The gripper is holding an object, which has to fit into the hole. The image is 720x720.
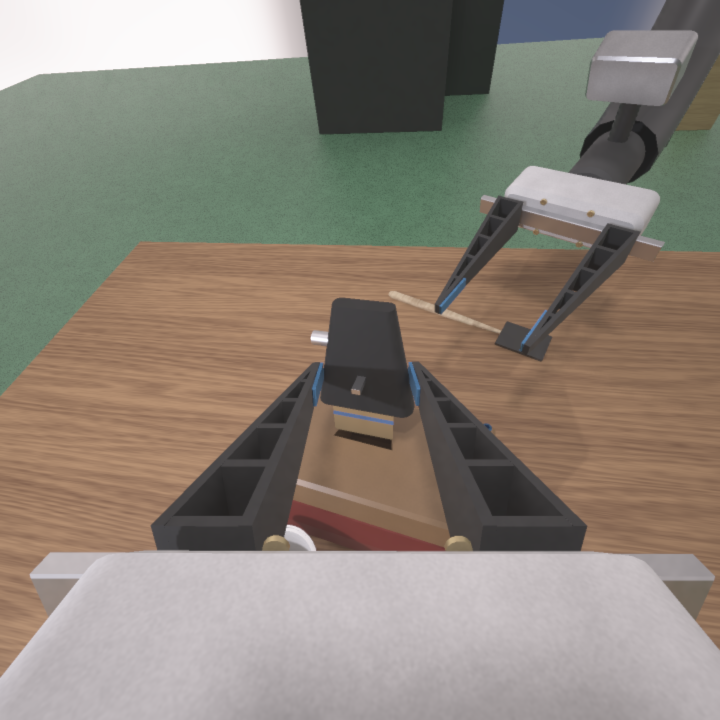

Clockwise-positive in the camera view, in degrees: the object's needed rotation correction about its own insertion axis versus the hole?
2°
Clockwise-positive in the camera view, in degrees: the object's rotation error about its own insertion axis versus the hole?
-2°
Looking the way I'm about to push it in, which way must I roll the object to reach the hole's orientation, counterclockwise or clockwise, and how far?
Clockwise, 2°.
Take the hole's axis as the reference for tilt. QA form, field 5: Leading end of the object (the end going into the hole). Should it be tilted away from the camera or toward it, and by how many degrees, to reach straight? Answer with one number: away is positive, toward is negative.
4°
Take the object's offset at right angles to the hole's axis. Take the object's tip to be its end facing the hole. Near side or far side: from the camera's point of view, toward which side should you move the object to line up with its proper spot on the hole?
Near side
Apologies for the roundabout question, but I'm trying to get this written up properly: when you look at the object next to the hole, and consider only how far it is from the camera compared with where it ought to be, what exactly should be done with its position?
Move it closer to the camera
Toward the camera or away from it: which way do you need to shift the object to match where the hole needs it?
Toward
